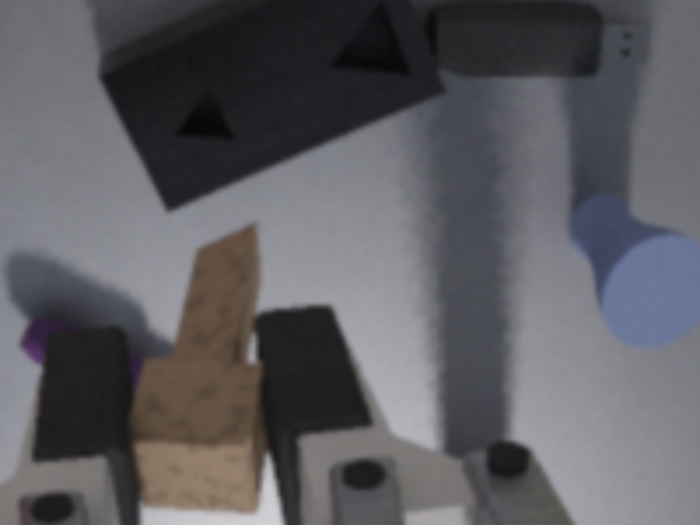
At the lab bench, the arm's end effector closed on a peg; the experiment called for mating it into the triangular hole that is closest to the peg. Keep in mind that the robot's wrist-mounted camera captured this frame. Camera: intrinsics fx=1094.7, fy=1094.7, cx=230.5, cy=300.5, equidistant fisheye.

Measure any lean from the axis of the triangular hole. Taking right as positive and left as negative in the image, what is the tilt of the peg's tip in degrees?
14°
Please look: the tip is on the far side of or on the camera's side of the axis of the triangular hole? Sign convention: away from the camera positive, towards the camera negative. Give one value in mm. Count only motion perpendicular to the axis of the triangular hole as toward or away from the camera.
5
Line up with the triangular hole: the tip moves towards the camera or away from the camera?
Towards
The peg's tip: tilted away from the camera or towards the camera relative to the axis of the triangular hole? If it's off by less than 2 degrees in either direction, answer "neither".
Towards
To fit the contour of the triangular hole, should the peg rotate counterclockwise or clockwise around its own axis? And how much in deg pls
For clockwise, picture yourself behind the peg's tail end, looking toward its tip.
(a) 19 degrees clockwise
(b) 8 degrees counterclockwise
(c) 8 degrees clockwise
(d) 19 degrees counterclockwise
d
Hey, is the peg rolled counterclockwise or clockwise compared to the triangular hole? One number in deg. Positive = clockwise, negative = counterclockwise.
19
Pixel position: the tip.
[238, 249]
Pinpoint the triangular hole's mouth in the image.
[206, 120]
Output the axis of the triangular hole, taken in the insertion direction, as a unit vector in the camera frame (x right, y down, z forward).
[-0.08, -0.46, 0.88]
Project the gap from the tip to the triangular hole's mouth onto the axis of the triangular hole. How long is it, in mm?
46 mm
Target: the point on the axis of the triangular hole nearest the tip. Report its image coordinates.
[225, 218]
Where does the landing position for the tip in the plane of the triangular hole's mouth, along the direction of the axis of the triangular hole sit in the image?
[216, 146]
